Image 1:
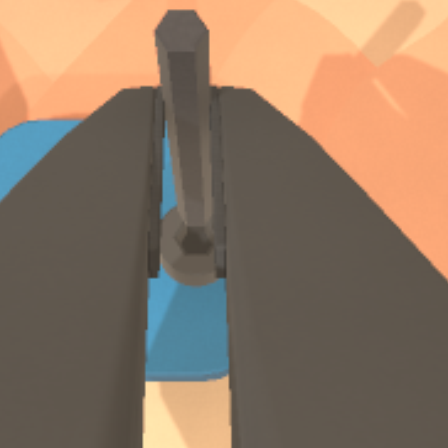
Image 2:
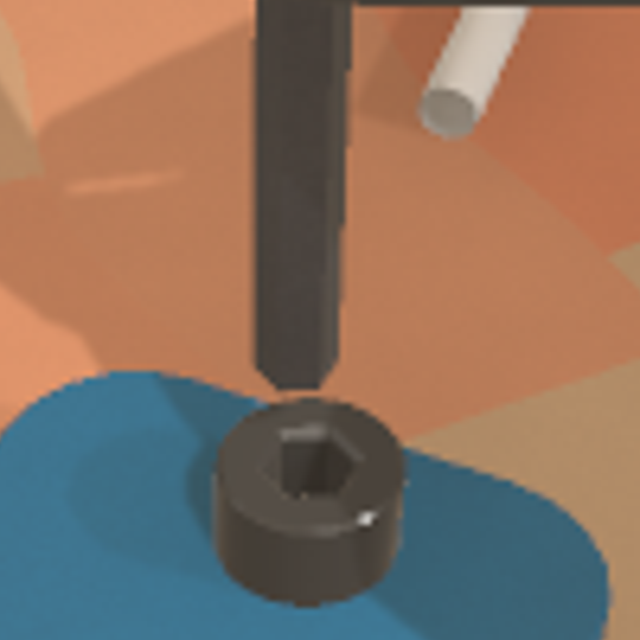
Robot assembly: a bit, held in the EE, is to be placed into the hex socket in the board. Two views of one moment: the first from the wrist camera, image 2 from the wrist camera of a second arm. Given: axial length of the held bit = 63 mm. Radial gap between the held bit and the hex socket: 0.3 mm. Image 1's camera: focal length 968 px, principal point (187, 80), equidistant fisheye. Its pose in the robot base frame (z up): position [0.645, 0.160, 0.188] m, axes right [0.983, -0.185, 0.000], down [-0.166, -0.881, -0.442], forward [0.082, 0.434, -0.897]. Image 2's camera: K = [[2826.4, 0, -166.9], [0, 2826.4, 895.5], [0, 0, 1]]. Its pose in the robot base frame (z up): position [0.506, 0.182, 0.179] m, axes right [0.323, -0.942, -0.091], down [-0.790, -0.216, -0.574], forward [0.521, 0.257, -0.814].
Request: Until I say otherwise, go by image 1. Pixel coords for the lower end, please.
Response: (196, 211)
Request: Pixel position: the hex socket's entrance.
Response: (196, 236)
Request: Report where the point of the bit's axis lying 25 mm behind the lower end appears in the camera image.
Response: (191, 157)
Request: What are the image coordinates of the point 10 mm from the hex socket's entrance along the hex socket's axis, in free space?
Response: (197, 219)
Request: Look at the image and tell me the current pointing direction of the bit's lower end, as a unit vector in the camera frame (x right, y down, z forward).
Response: [0.04, 0.45, 0.89]
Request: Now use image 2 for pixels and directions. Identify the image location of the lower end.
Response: (295, 367)
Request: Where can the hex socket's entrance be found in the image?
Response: (310, 461)
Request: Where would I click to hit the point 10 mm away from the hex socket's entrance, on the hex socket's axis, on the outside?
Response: (317, 366)
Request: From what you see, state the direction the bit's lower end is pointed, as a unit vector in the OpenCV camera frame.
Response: [0.12, 0.55, 0.83]
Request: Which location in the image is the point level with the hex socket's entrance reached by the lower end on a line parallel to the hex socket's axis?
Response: (290, 456)
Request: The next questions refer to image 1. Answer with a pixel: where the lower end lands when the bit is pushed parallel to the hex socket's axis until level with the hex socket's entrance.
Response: (195, 228)
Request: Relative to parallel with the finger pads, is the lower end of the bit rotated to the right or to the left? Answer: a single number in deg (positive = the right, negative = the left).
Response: 2
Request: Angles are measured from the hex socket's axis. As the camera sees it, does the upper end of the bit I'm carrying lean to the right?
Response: No
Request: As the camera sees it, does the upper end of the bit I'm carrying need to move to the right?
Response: Yes
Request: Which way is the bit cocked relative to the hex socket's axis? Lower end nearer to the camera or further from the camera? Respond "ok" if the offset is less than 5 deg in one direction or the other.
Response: ok
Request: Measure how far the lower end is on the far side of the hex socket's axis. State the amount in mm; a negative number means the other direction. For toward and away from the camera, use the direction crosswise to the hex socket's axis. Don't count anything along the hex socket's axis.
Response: 2
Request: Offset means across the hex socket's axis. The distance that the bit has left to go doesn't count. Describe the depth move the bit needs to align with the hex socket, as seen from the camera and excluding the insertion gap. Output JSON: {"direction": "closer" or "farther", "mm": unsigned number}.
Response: {"direction": "closer", "mm": 2}
